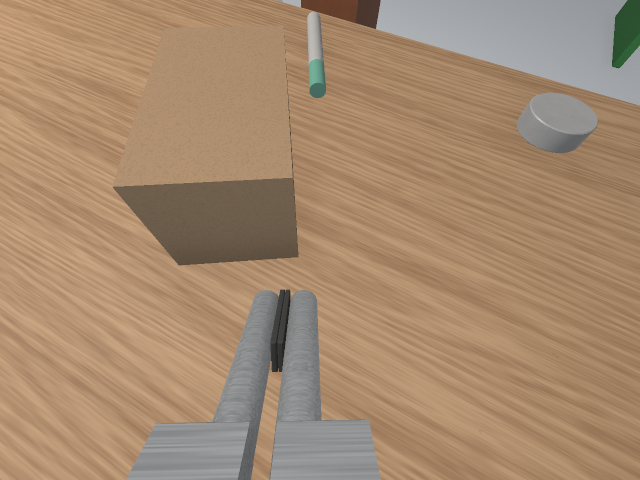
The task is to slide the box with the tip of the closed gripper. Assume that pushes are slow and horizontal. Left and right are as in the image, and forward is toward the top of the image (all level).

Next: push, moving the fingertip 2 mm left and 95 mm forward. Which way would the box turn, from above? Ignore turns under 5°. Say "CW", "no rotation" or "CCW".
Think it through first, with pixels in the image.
The push goes from (285, 301) to (292, 149).
In the image, it goes mostly up.
The center of mass is at (232, 143). Projected to the push's height, it's at (226, 122).
The push's line passes right of the center of mass.
Pushing up, right of the center of mass, turns it counterclockwise.
Answer: CCW

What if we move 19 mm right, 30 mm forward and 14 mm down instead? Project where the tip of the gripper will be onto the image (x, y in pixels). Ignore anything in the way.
(327, 257)

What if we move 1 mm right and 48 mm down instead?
(293, 329)

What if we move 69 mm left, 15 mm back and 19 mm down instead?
(139, 344)

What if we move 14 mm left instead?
(254, 301)

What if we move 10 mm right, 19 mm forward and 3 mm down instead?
(307, 266)

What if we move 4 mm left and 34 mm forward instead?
(281, 236)

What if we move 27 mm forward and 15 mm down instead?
(290, 261)

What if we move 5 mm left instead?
(275, 301)
